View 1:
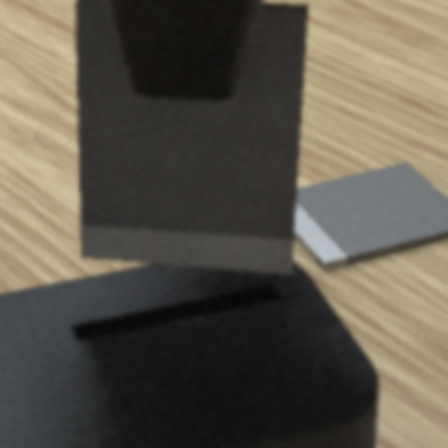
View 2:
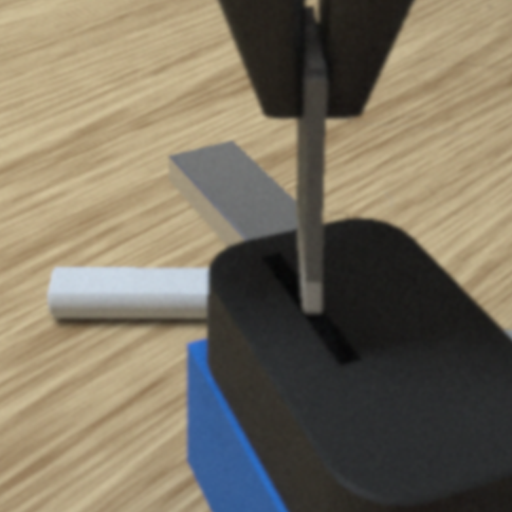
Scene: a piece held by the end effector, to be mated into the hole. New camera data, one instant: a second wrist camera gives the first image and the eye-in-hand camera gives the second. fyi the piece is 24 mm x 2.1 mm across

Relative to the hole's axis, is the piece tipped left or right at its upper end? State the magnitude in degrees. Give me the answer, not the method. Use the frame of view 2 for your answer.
2.0° left
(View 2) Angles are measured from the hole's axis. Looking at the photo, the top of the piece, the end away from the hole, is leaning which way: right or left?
left
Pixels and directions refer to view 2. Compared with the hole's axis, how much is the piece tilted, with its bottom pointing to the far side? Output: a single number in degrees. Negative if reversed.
-1.7
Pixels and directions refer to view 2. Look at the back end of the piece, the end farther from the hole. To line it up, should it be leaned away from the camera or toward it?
Toward it
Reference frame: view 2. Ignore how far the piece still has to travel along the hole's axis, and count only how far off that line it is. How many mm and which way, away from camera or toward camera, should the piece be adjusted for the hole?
1 mm toward the camera.
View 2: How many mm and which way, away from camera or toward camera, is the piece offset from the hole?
1 mm away from the camera.
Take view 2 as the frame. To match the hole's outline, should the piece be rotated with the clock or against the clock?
against
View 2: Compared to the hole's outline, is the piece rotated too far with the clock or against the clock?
with
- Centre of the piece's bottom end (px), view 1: (185, 261)
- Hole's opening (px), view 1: (177, 312)
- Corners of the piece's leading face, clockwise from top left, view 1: (83, 249), (292, 264), (292, 275), (80, 259)
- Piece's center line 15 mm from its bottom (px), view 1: (187, 146)
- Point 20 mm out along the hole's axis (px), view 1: (173, 165)
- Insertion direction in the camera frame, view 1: [0.06, 0.89, 0.45]
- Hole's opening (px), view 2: (307, 304)
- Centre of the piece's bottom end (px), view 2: (307, 258)
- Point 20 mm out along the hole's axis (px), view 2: (315, 180)
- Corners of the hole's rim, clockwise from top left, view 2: (260, 256), (280, 252), (362, 360), (340, 366)
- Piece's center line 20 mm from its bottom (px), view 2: (310, 126)
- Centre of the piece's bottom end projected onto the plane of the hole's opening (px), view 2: (304, 299)
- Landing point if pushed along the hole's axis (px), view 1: (186, 310)
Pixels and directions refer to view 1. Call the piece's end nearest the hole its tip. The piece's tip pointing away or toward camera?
toward
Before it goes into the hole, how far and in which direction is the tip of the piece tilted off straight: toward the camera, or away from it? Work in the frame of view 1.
1.7° toward the camera
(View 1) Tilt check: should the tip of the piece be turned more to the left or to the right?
right
